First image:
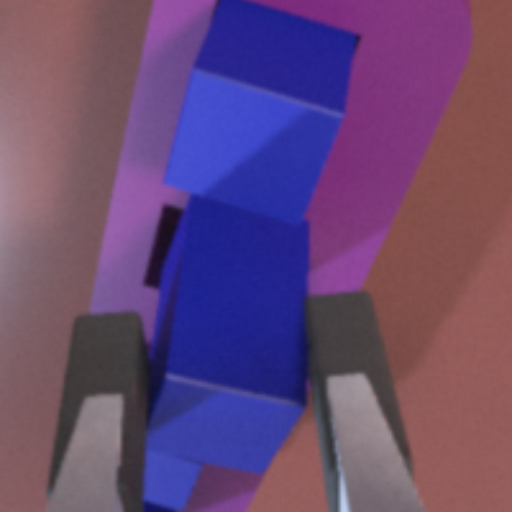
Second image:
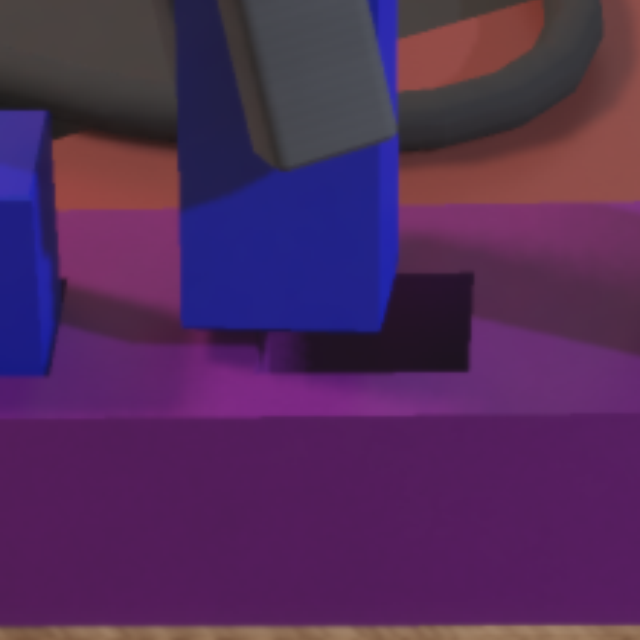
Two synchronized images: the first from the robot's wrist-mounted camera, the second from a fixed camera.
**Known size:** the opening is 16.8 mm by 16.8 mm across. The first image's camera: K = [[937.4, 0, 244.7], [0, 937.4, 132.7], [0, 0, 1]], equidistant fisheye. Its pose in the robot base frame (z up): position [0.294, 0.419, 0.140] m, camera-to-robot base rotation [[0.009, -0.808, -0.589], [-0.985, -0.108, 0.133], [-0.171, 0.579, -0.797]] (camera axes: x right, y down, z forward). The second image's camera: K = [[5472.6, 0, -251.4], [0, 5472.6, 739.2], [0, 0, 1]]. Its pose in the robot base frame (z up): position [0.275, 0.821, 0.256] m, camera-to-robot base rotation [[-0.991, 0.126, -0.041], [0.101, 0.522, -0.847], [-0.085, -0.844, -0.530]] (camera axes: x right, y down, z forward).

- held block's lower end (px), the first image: (233, 244)
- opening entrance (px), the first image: (210, 263)
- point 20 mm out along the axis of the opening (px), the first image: (177, 373)
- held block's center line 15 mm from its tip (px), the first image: (226, 331)
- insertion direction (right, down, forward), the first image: [0.17, -0.58, 0.80]
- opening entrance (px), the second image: (365, 322)
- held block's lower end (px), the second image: (291, 297)
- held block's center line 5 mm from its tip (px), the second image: (290, 238)
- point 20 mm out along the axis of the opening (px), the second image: (359, 95)
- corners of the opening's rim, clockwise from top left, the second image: (265, 275), (474, 272), (469, 372), (254, 374)
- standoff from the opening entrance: 1 mm
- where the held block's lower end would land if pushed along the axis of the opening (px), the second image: (291, 310)
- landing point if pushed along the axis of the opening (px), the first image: (235, 238)

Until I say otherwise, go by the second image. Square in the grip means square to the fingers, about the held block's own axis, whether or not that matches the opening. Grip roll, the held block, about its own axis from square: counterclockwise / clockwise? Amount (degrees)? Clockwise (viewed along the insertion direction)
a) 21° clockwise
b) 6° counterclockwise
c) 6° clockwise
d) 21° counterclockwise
a

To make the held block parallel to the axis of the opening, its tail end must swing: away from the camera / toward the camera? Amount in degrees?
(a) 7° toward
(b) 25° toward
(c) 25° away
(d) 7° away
a

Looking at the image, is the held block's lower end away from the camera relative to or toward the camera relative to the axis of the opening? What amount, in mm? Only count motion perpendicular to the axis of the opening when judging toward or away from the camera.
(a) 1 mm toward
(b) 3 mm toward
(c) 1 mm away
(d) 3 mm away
d

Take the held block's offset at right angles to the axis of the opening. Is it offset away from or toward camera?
Away

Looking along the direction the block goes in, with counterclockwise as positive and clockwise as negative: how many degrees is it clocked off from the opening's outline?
-3°

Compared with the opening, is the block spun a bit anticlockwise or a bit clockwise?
clockwise
